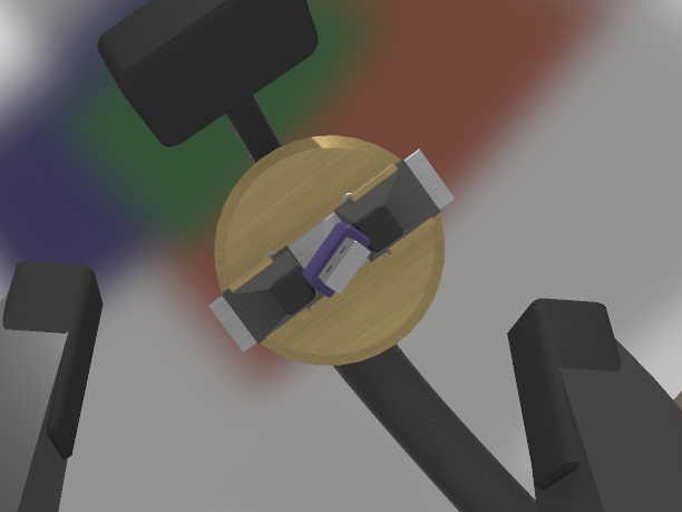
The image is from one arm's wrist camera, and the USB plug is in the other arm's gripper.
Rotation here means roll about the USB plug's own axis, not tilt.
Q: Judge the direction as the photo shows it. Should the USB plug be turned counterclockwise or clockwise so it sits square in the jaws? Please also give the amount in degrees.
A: clockwise, 18°
